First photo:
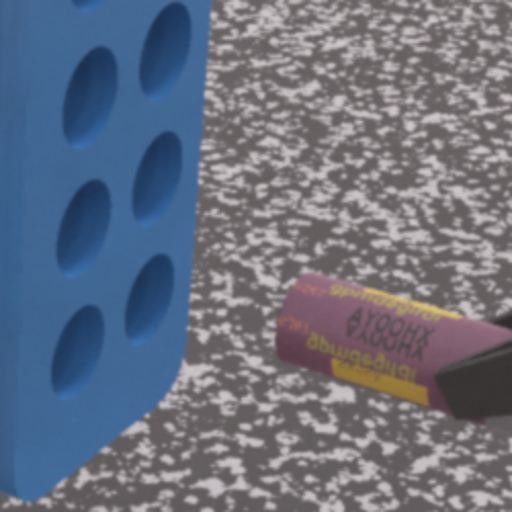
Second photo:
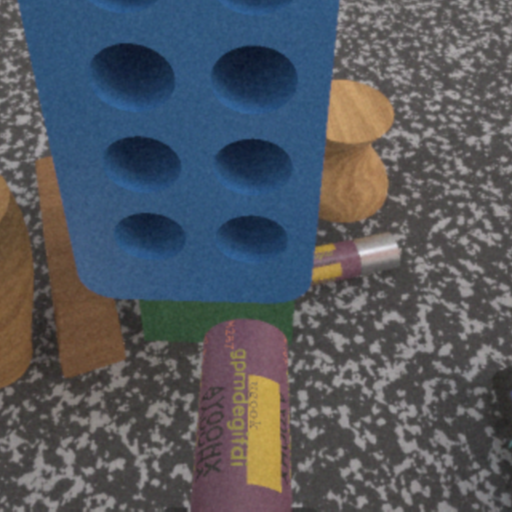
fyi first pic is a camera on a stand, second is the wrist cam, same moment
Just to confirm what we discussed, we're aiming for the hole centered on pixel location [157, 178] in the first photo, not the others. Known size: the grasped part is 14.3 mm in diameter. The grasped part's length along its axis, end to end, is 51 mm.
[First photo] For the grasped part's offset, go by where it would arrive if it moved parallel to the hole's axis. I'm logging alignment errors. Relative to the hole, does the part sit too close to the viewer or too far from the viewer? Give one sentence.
It sits too far from the viewer.

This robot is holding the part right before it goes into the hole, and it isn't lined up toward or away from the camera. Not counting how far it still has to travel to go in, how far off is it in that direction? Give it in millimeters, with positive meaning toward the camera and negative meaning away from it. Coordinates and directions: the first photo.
-7.1 mm

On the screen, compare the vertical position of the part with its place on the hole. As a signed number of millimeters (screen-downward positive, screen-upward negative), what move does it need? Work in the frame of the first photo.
-13.9 mm

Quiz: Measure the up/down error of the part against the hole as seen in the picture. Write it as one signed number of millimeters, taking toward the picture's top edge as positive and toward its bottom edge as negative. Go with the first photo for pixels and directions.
-13.9 mm

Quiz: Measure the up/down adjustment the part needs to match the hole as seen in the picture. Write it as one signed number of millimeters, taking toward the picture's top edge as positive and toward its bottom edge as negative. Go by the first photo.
+13.9 mm
